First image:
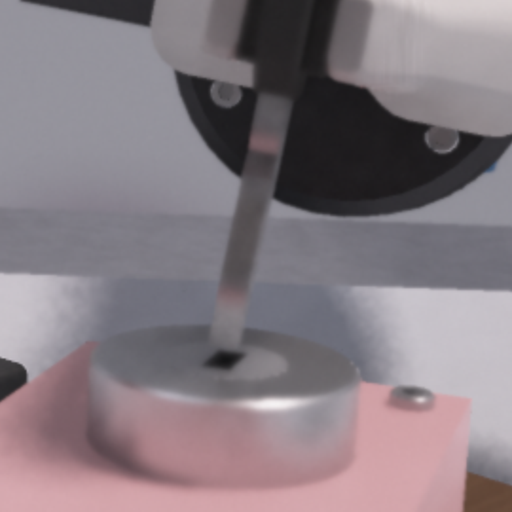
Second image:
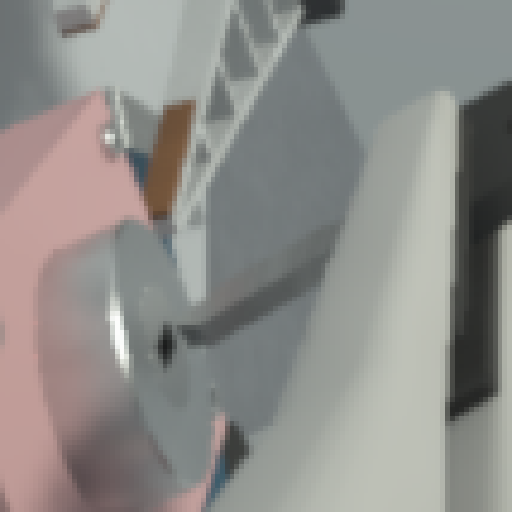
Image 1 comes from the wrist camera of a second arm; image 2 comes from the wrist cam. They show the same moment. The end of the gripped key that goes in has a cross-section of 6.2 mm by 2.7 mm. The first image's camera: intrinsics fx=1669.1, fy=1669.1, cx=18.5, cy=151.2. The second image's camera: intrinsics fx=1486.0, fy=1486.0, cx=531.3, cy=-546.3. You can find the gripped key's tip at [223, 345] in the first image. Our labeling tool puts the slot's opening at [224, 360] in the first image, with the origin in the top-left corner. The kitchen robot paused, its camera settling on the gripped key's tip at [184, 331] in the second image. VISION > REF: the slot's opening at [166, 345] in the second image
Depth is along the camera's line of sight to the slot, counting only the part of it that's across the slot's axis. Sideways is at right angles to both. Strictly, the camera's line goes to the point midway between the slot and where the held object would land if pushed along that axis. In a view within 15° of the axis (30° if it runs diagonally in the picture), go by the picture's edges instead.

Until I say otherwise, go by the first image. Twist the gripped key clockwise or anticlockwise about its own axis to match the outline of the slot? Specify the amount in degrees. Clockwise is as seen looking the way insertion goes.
Clockwise, 8 degrees
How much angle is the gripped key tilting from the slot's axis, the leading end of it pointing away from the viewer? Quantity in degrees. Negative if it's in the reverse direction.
-5
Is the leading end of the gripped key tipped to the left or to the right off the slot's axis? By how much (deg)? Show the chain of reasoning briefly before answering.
Leading end at [223, 345]
30 mm back along its center line: [288, 38]
If it were straight, that would be at [242, 34]
The difference has a component of 47.0 px to the right
At about 10.78 px/mm, that's 47.0 / 10.78 = 4.4 mm
Its rear end leans asin(4.4 / 30) = 8° that way, so its leading end points to the left
Final answer: Left, 8 degrees
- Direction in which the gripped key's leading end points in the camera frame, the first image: [-0.19, 0.98, 0.10]
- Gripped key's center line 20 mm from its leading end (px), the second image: [349, 237]
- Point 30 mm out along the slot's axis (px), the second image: [433, 221]
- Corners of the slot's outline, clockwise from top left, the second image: [166, 318], [176, 345], [165, 374], [155, 346]
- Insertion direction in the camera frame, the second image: [-0.92, 0.38, -0.10]
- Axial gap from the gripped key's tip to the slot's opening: 1.8 mm
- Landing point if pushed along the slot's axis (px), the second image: [167, 339]
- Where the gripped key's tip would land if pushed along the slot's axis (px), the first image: [222, 363]
